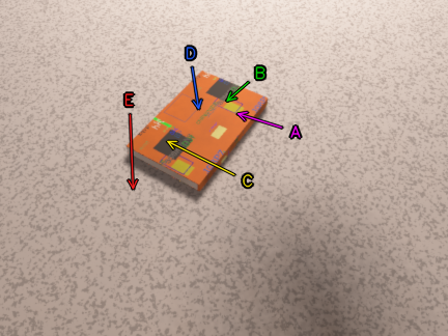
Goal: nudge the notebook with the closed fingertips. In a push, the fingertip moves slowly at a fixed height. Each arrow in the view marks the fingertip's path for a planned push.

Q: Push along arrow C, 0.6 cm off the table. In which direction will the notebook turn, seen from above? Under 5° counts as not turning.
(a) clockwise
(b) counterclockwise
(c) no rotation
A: a
